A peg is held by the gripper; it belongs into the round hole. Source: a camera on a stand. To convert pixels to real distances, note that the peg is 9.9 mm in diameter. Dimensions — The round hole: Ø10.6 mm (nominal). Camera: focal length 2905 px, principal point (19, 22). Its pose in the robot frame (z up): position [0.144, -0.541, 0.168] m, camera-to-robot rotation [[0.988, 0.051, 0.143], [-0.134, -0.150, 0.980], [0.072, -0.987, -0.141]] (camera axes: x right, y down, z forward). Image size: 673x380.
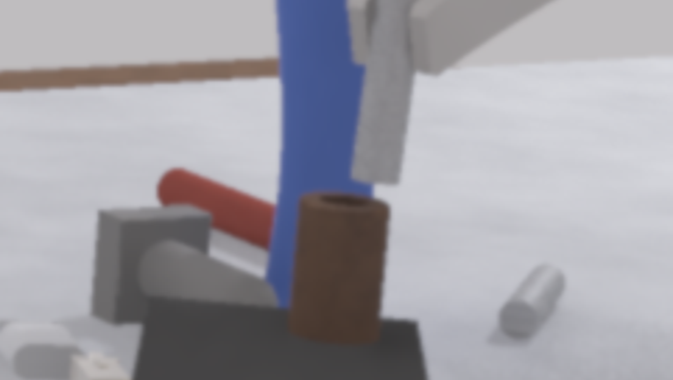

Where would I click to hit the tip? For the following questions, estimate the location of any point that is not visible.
(375, 180)
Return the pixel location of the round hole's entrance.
(345, 200)
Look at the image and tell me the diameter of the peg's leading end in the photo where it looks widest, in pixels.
49 px
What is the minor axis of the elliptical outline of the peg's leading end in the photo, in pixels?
7 px
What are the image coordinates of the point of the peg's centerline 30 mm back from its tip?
(396, 33)
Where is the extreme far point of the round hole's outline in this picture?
(345, 195)
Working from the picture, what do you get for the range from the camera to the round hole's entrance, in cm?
58.7 cm
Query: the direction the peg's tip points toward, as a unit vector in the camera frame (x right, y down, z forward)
[-0.12, 0.99, 0.11]
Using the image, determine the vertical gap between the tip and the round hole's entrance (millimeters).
4.3 mm
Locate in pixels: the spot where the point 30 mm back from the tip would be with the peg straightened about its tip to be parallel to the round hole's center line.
(388, 33)
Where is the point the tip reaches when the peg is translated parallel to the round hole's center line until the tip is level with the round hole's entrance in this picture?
(373, 201)
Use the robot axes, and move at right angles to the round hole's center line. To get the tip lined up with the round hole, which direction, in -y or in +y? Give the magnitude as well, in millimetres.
-y, 0.9 mm
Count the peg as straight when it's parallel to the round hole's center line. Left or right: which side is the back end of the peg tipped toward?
Right
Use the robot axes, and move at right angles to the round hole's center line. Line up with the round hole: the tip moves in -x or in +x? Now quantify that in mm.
-x, 6.1 mm
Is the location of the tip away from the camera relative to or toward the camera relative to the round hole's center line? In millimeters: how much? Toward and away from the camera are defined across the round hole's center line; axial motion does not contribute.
Unclear from this view: probably between 3.0 mm toward and 9.0 mm away. A closer look or another angle would help.
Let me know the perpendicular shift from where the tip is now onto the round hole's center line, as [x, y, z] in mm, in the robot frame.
[-6.1, -0.9, 0.0]
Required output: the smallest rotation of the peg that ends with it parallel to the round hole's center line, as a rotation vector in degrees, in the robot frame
[1, -3, 0]
